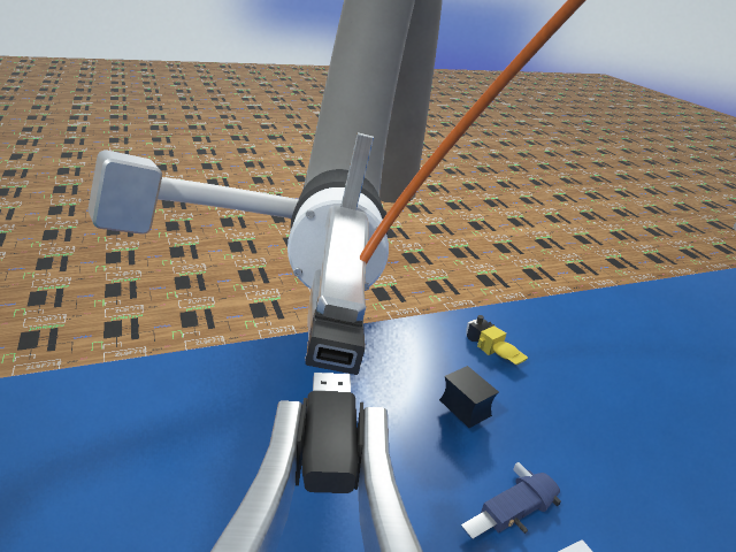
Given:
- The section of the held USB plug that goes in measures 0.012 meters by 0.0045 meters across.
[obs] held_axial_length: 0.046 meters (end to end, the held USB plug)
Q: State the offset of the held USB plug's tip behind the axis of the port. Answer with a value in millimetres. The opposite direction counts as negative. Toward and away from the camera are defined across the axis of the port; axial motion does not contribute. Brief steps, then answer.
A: Leading end at [331, 378], port at [335, 356]
Gap along the axis ≈ 8.4 mm
Pushed straight in, it lands at [332, 365]
Its miss has a component of 9.7 px away from the viewer
Scale that way ≈ 2.56 px/mm
Offset = 9.7 / 2.56 = 3.8 mm
Answer: 3.8
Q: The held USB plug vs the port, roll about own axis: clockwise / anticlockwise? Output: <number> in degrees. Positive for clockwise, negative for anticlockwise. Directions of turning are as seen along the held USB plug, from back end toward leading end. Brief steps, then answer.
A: Across its leading end, its midline runs from [313, 377] to [349, 379]
Matched to the port, that would run from [313, 375] to [349, 381]
So it's rolled about 8° anticlockwise
Answer: -8
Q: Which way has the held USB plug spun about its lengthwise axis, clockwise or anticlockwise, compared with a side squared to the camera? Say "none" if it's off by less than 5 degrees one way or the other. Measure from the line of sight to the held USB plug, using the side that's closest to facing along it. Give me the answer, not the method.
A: none
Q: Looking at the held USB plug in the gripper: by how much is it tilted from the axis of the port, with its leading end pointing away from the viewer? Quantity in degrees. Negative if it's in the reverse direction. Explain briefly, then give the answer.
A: If it were straight, the held USB plug would be seen about 32° from end-on
It's seen about 35° from end-on
Its back end leans 35 - 32 = 3° away from the viewer, so its leading end points toward the viewer
Answer: -3
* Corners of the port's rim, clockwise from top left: [318, 346], [354, 353], [350, 365], [316, 358]
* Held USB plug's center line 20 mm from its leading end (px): [331, 417]
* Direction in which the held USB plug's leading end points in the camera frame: [-0.05, -0.41, 0.91]
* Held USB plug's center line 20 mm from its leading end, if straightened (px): [329, 414]
